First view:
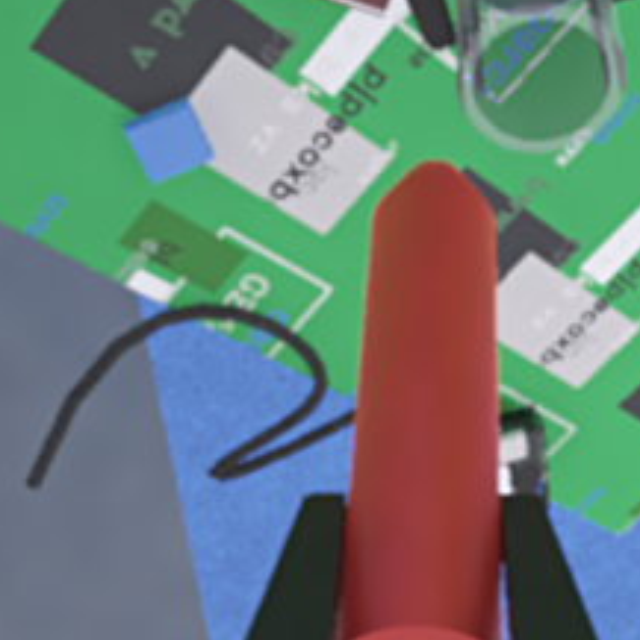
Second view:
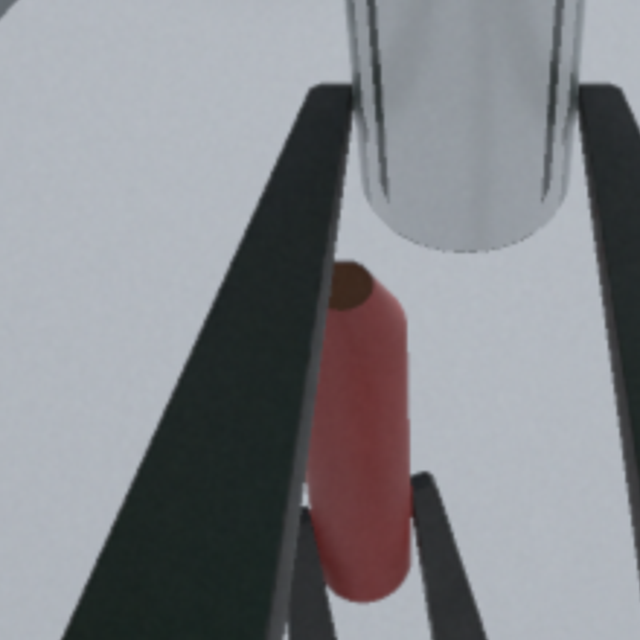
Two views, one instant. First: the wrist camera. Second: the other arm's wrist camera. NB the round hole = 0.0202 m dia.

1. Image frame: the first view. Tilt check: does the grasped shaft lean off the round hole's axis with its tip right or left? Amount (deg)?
Right, 1°
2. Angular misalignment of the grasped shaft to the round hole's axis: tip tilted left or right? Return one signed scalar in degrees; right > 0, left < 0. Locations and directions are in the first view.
1
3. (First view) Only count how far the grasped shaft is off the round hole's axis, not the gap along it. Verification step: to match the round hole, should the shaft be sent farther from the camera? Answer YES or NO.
NO
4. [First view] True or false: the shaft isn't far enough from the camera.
False
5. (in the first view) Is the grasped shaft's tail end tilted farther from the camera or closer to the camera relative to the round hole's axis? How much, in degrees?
0°
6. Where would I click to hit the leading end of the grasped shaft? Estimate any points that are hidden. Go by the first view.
[434, 183]
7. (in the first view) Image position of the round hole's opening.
[541, 82]
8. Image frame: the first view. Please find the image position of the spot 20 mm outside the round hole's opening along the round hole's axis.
[549, 162]
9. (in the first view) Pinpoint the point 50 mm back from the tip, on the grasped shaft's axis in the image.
[425, 450]
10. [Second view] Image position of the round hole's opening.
[465, 170]
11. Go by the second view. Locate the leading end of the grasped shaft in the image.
[342, 284]
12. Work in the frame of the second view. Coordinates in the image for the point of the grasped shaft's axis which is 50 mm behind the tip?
[358, 473]
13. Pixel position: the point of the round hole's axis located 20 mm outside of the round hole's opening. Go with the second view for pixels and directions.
[465, 270]
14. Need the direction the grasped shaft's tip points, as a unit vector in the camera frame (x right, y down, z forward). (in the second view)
[0.02, -0.70, -0.71]
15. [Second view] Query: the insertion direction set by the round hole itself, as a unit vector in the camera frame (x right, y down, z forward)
[0.00, -0.69, -0.72]
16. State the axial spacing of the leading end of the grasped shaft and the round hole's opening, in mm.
20.8 mm
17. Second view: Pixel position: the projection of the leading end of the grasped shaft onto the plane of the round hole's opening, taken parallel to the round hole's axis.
[330, 181]
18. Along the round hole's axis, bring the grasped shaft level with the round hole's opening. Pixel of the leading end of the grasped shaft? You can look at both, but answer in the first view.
[434, 100]
